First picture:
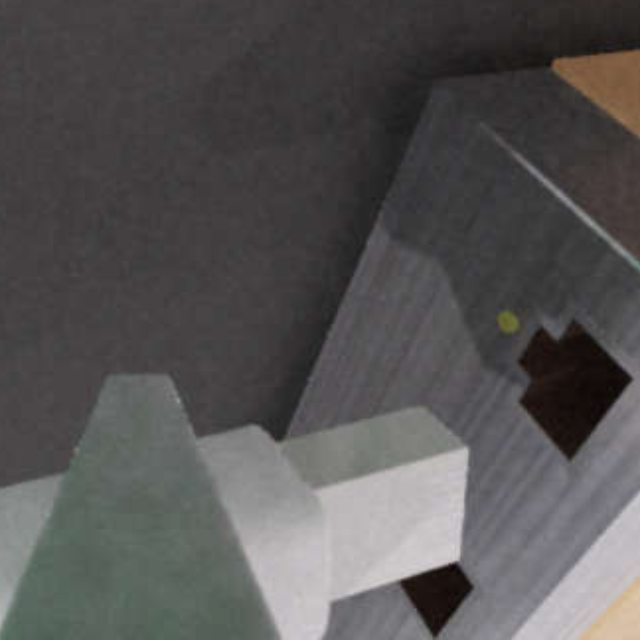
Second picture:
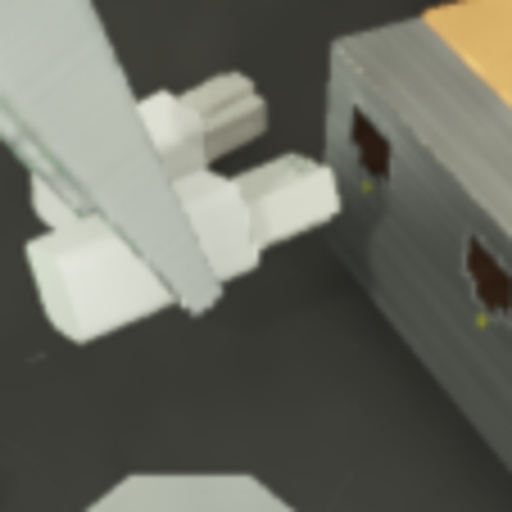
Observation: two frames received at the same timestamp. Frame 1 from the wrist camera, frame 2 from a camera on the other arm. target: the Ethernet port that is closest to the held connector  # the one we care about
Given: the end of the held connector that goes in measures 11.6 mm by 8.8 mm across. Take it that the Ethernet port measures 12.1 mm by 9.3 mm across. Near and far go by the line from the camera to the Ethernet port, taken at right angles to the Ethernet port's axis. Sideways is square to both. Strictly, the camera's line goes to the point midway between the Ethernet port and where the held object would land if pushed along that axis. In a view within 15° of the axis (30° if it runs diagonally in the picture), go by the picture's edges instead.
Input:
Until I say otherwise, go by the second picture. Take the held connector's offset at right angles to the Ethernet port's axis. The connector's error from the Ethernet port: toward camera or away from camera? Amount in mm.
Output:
Toward camera, 5.7 mm.
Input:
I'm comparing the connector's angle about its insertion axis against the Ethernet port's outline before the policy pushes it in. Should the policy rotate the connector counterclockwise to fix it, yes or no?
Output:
No.
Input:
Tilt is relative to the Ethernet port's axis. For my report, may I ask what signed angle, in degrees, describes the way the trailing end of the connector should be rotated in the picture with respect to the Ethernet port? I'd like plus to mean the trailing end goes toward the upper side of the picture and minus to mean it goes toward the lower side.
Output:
+6°
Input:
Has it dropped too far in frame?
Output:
Yes
